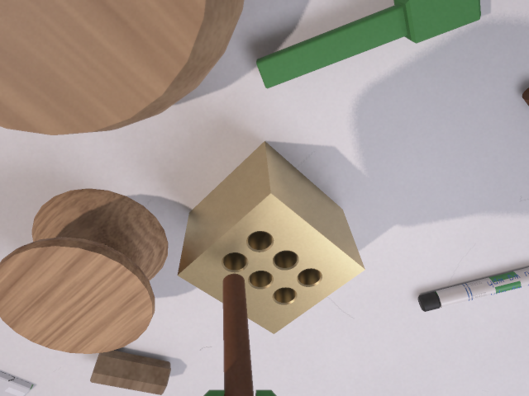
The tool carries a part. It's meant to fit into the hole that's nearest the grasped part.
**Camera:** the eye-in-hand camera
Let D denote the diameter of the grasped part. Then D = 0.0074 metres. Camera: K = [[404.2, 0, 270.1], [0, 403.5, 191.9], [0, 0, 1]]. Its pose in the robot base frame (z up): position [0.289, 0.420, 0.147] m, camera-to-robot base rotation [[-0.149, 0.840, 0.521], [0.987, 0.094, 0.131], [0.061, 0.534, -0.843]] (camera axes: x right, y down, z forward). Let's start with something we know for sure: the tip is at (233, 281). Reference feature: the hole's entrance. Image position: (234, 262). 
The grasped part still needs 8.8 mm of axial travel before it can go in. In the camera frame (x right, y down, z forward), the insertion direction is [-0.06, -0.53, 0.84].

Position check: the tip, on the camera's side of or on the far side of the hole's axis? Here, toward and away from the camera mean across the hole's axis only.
Far side
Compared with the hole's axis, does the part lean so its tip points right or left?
Left
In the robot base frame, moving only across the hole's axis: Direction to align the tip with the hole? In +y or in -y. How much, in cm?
+y, 0.02 cm
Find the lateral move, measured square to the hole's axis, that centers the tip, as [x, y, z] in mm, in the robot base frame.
[-0.8, 0.2, 0.0]
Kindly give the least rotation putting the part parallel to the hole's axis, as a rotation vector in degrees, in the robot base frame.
[3, 2, 0]
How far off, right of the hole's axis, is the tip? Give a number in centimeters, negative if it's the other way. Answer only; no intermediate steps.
-0.03
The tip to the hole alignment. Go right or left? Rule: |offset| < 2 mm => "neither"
neither
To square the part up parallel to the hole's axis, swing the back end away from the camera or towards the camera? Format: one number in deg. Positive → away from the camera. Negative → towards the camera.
2
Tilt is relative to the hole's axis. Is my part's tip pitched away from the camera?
Yes.
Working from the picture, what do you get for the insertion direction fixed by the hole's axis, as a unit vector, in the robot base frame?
[0.00, 0.00, -1.00]
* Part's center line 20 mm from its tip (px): (235, 329)
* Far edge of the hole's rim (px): (234, 271)
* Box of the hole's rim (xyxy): [223, 253, 246, 271]
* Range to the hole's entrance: 14.6 cm
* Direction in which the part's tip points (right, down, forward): [-0.11, -0.51, 0.85]
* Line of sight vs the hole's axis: 42°
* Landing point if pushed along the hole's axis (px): (234, 264)
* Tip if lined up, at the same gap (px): (234, 280)
